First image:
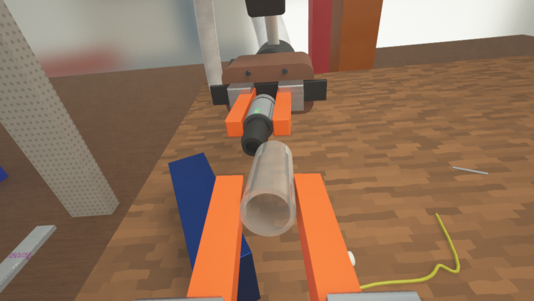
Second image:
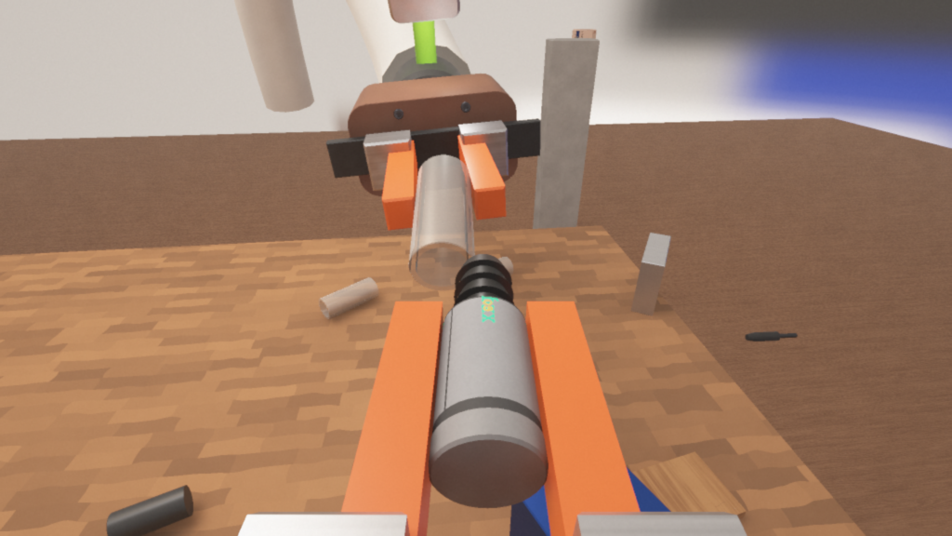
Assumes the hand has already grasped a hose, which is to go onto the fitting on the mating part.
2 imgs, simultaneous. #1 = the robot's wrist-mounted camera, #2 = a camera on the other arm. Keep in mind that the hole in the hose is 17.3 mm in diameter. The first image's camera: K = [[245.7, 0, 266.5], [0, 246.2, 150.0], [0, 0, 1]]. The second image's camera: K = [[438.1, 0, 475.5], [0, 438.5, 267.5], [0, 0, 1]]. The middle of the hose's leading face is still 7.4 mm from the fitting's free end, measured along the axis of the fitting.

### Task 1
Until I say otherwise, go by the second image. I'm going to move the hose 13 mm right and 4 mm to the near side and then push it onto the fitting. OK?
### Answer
Not yet. Tilt the hose's back end 2.9° right and 10.5° to the far side, pivoting on its leading end. Then make that move, and guide it straight on.
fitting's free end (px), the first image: [252, 147]
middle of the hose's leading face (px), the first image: [273, 157]
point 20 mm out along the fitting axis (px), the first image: [247, 166]
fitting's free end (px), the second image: [483, 272]
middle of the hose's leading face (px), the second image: [442, 268]
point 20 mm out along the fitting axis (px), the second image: [482, 240]
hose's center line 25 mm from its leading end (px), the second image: [443, 221]
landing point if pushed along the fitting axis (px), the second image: [440, 280]
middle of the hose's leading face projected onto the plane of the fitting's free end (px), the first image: [274, 151]
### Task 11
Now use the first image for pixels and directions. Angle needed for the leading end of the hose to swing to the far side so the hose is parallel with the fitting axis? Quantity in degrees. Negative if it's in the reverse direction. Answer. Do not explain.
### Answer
-10.9
